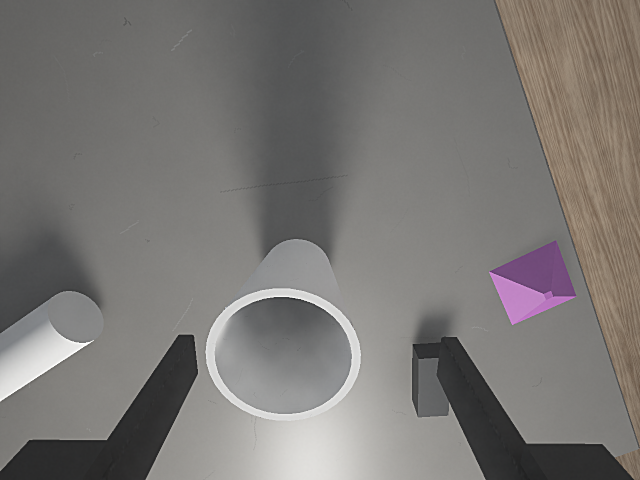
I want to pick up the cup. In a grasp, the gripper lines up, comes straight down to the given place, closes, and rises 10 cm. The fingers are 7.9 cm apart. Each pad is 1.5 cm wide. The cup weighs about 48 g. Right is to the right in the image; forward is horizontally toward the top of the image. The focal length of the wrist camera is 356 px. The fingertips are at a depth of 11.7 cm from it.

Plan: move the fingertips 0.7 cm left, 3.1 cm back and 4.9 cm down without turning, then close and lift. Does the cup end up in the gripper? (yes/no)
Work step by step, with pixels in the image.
Open fingertips: (222, 347) and (384, 348)
Their height above the table: 6.1 cm
Way in: clear.
The fingers overlap it by 2.9 cm from their tips.
Width at the pads: 5.7 cm
Once gripped, the pads press on it about 20° from head-on.
Weight: about 48 g
Center of mass: (292, 303), 1.5 cm horizontally from the middle of where it's gripped
The pads can hold that.
Answer: yes
